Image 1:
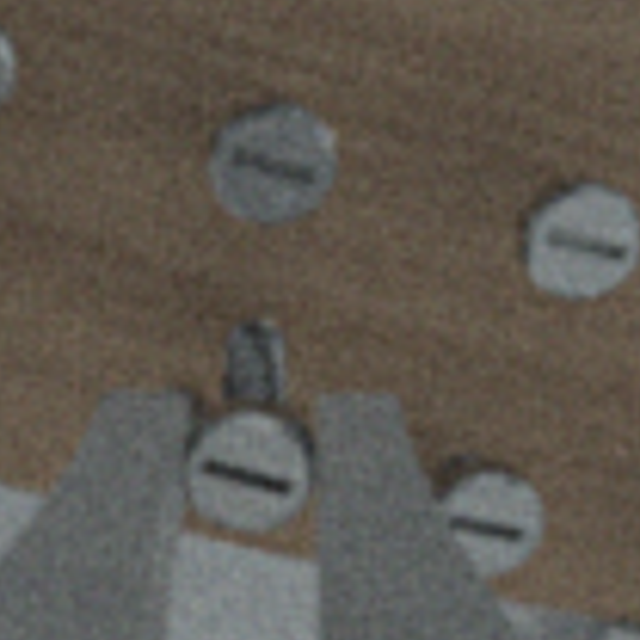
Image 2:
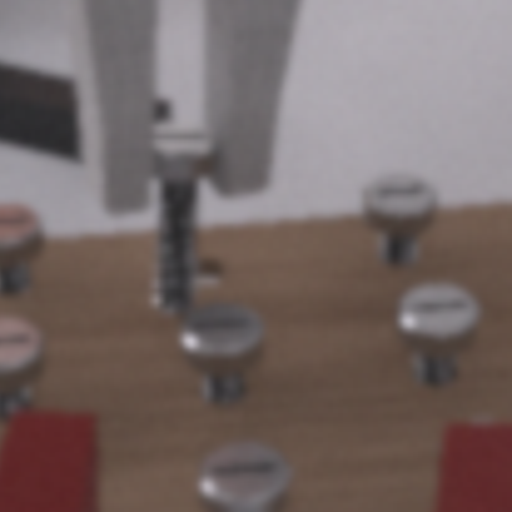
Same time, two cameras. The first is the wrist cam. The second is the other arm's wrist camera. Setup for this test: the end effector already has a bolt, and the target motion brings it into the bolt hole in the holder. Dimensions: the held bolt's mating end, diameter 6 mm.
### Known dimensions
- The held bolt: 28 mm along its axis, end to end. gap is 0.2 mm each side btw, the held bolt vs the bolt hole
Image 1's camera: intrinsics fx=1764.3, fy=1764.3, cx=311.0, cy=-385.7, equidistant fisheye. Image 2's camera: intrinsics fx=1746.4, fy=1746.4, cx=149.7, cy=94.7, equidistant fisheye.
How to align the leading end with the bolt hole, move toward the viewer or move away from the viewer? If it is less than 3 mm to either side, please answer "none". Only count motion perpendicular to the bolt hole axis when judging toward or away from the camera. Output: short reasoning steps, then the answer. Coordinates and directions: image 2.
Image 2: leading end at (175, 305), bolt hole at (206, 270)
Image 1: leading end at (257, 346), bolt hole at (178, 414)
Let g be the gap along the axis, d the offset away from image 2's camera, and s the offset to the right in image 2
s ≈ -4.9 mm
In image 2 it looks -5.1 mm out along the axis: 0.82 g + 0.57 d + 0.01 s = -5.1
In image 1 it looks -6.5 mm out along the axis: 0.38 g + 0.86 d - 0.34 s = -6.5
Solving: g = 0.6 mm, d = -9.8 mm
Answer: away
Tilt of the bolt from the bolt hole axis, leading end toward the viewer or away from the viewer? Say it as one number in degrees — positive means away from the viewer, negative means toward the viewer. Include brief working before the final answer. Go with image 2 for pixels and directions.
If it were straight, the bolt would be seen about 54° from end-on
It's seen about 60° from end-on
Its tail end leans 60 - 54 = 6° away from the viewer, so its leading end points toward the viewer
Answer: -6
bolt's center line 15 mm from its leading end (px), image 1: (252, 411)
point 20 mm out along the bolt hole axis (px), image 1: (182, 496)
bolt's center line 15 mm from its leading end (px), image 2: (177, 217)
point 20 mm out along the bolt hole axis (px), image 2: (201, 159)
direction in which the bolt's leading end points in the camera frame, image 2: [-0.01, 0.92, 0.40]
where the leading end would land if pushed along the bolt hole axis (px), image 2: (175, 308)
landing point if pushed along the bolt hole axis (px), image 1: (257, 345)
